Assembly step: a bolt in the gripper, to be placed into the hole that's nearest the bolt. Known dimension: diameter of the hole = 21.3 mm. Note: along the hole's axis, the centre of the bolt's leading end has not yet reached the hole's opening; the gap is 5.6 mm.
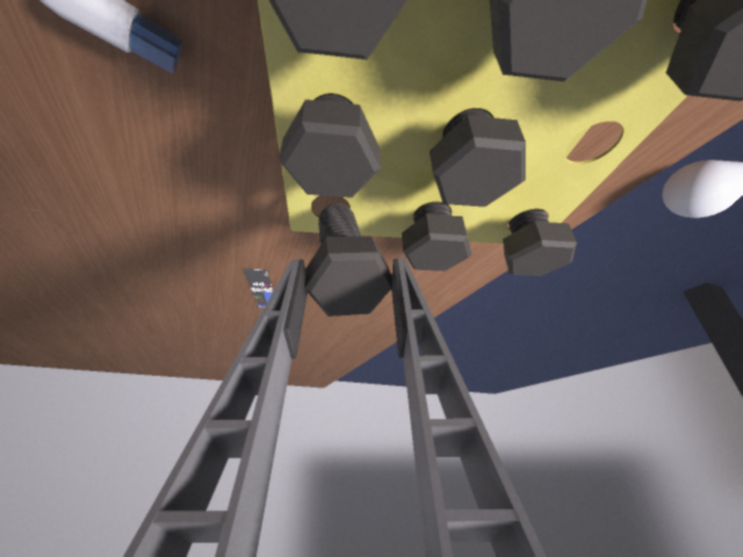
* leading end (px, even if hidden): [336, 219]
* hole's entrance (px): [330, 208]
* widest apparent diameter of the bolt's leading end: 34 px
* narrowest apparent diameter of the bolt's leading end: 31 px
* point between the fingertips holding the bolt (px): [349, 273]
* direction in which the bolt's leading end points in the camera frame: [-0.16, -0.61, 0.77]
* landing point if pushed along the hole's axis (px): [336, 211]
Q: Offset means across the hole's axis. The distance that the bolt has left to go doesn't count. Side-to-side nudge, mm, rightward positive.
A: -3.3 mm
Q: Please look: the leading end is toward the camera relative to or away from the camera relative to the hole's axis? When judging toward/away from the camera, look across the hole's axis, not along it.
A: away
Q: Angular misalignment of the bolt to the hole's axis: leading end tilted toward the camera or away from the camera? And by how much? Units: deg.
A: 23° away
